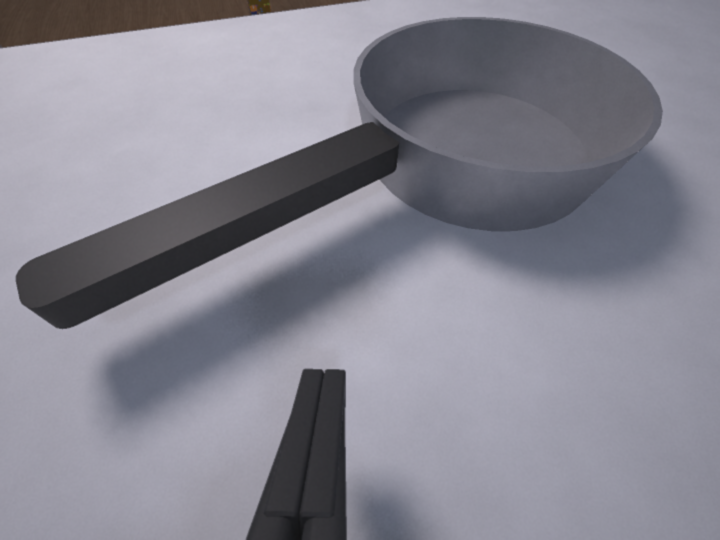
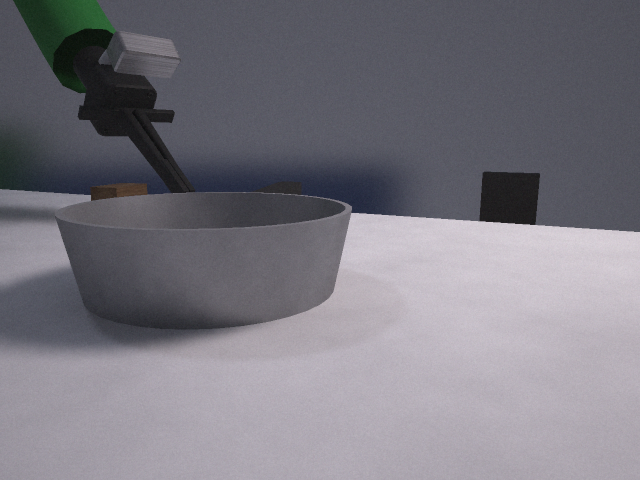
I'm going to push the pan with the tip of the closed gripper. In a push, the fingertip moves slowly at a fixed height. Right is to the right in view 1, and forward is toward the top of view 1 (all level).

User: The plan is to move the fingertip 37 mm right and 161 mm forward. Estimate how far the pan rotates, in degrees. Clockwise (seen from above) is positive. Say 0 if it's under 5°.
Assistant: 33
